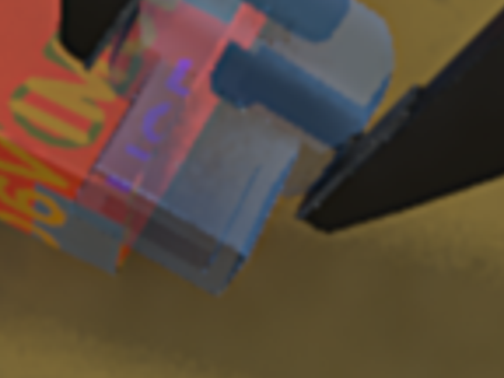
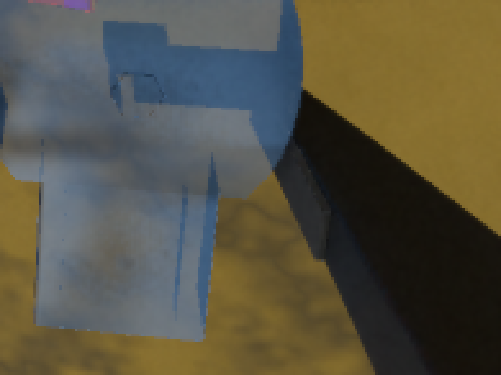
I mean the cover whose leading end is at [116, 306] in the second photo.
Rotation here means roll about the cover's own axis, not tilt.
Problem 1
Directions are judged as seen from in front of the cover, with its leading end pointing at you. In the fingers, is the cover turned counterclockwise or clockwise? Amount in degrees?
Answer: Counterclockwise, 6°
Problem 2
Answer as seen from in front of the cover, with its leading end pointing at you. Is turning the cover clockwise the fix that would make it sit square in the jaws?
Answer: Yes
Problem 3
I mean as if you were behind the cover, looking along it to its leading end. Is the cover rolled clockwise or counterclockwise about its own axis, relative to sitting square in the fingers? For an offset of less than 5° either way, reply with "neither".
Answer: Clockwise
